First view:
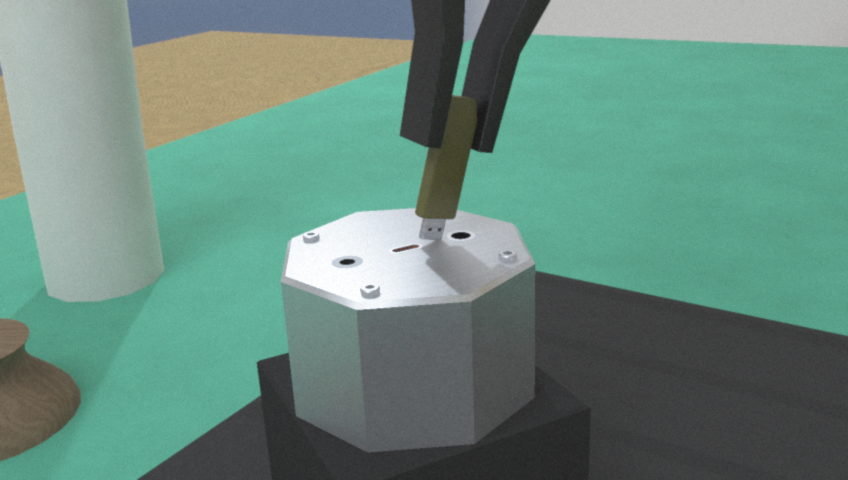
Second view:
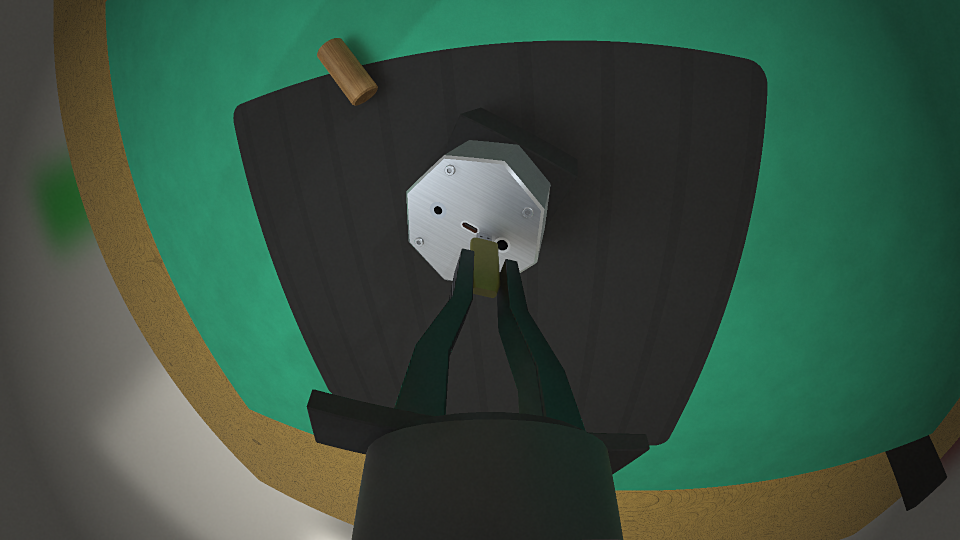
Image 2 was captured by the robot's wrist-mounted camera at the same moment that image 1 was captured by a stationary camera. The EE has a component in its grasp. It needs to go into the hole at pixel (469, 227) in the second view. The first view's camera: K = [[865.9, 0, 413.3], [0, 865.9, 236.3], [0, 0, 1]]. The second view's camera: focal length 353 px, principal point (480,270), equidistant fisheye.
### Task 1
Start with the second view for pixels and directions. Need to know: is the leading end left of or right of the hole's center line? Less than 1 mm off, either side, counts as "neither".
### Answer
Right

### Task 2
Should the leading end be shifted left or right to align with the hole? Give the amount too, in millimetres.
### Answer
Left, 7.8 mm

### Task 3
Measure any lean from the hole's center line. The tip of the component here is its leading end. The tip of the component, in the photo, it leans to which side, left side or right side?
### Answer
left

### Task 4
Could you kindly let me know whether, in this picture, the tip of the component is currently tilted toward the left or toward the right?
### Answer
The tip is tilted toward the left.

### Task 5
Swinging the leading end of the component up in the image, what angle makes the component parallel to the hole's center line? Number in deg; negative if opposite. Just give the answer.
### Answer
-7

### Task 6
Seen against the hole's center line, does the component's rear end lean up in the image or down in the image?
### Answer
Down

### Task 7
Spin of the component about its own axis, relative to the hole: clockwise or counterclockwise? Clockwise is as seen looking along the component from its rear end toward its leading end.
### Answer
Counterclockwise

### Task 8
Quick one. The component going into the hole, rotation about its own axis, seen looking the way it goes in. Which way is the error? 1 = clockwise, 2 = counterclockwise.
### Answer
2

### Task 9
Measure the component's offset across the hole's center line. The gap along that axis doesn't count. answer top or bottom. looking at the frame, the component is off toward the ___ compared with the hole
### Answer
bottom

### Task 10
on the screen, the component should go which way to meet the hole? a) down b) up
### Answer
b
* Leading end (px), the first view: (430,238)
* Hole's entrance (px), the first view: (405,248)
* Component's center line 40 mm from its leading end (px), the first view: (458,108)
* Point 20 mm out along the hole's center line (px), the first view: (402,184)
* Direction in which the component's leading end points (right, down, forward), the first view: [-0.20, 0.95, 0.25]
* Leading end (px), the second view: (484,235)
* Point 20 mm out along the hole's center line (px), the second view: (458,244)
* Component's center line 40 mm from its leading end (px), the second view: (484,287)
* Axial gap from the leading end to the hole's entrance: 1.2 mm
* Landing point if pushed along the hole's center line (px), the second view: (484,234)
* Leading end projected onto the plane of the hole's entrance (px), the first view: (430,242)

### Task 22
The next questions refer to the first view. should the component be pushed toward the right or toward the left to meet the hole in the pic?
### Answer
toward the left

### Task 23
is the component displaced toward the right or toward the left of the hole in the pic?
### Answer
toward the right
